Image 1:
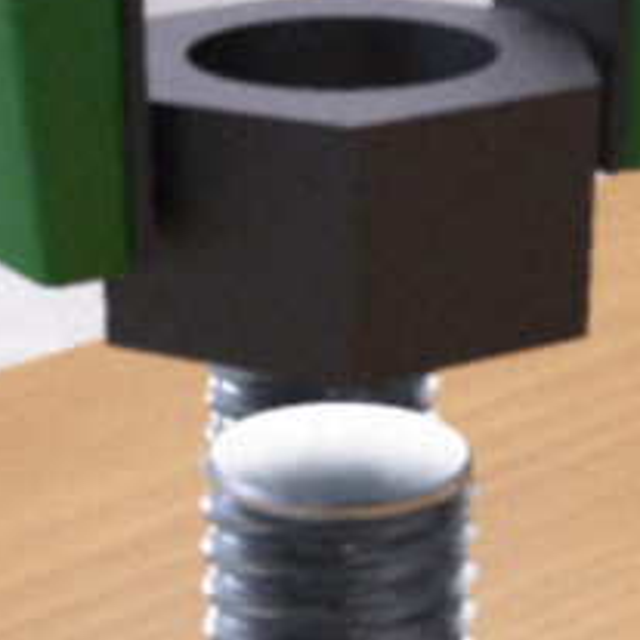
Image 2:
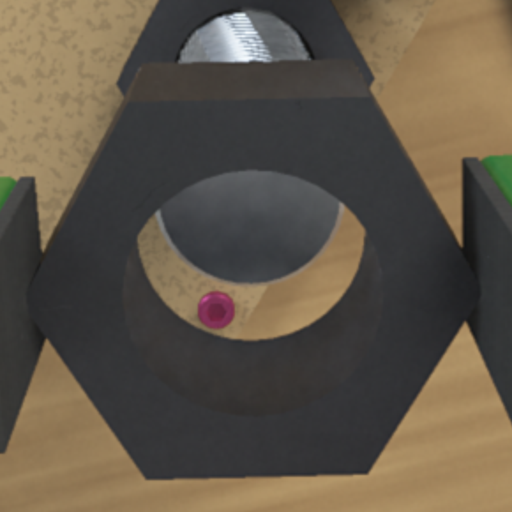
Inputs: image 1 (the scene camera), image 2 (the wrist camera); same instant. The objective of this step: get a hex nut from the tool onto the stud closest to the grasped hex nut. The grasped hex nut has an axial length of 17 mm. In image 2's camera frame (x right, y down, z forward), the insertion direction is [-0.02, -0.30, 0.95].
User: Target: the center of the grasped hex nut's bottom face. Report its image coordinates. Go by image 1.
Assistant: (341, 299)
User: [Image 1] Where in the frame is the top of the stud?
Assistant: (339, 451)
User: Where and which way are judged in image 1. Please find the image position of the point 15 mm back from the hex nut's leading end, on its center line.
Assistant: (341, 81)
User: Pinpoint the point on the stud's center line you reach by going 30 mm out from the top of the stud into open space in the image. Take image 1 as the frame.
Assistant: (339, 25)
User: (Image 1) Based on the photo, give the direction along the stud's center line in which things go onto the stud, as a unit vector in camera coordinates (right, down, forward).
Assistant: [0.01, 0.87, 0.50]
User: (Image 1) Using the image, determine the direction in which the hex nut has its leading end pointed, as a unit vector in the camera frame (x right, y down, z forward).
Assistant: [0.01, 0.87, 0.50]
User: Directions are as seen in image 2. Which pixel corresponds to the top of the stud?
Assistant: (249, 197)
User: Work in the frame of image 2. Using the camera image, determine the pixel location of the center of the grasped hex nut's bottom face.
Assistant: (251, 234)
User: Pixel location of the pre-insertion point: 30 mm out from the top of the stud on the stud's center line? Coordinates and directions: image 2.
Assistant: (253, 301)
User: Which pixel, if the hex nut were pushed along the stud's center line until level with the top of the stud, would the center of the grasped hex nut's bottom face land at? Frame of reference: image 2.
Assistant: (249, 200)
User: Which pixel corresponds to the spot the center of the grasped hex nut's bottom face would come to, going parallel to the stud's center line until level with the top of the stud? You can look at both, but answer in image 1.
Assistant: (341, 452)
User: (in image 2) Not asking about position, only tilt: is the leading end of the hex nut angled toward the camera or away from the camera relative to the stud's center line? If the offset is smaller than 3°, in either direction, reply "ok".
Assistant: ok
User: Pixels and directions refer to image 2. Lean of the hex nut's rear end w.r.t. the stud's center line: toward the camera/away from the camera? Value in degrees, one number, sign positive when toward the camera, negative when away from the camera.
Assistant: 0
